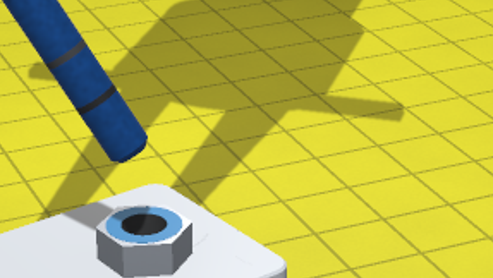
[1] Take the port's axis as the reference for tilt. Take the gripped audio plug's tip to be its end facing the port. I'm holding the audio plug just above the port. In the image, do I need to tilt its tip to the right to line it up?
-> No

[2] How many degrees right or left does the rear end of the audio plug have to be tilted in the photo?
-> 31° right.

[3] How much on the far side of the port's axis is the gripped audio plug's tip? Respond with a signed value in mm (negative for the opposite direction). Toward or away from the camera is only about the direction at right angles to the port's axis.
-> -2.7

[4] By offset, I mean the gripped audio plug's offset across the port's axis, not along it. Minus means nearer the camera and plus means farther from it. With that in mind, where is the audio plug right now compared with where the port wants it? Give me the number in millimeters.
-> -2.7 mm

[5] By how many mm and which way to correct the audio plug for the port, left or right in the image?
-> 1.2 mm right

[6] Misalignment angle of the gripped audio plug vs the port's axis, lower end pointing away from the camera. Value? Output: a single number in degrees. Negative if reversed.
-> -11

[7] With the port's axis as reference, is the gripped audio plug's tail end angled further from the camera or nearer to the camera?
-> further

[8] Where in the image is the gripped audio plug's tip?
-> [132, 153]

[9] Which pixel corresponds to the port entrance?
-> [144, 224]

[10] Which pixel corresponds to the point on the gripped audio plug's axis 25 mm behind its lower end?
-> [32, 4]

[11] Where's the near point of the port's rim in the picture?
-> [144, 235]

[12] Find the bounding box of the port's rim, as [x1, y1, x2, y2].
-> [120, 213, 167, 235]

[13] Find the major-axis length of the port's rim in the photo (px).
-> 46 px

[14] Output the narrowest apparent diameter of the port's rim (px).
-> 22 px

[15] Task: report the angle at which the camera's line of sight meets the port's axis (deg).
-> 62°

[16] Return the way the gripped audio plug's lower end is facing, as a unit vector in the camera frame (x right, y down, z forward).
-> [0.54, 0.78, 0.32]

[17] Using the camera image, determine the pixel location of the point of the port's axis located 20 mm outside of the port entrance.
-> [139, 99]

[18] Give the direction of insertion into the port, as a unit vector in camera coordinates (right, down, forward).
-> [0.02, 0.84, 0.54]

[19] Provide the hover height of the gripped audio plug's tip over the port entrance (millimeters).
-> 12.9 mm

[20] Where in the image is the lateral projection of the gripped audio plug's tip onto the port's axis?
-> [141, 145]

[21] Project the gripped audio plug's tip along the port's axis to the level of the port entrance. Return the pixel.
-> [136, 233]
